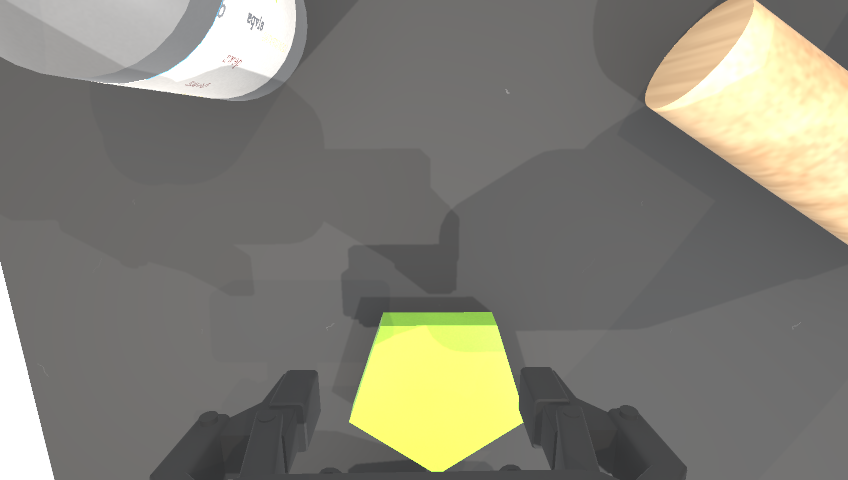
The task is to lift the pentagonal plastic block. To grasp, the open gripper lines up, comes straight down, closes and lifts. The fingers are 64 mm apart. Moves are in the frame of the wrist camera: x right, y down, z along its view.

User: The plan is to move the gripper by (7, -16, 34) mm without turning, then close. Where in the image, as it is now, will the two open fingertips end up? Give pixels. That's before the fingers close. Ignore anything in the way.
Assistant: (356, 322) and (517, 320)

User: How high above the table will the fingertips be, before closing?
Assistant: 6 mm

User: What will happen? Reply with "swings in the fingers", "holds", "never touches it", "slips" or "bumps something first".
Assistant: holds
